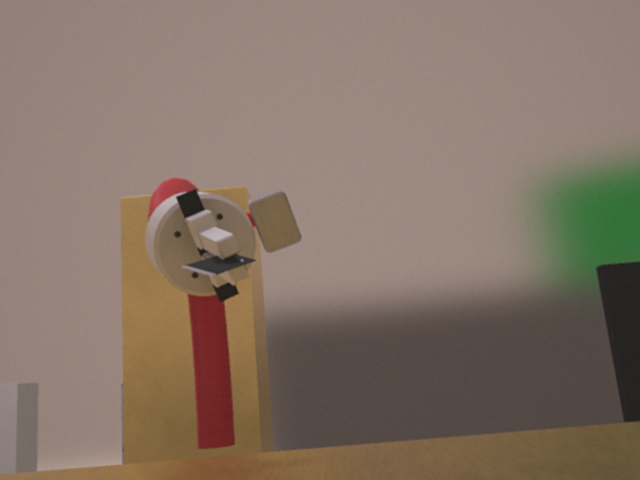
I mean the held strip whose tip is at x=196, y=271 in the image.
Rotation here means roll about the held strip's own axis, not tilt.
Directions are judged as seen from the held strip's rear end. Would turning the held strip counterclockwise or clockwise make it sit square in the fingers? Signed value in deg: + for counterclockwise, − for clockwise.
-23
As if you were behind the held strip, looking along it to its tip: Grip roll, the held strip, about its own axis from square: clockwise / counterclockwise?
counterclockwise
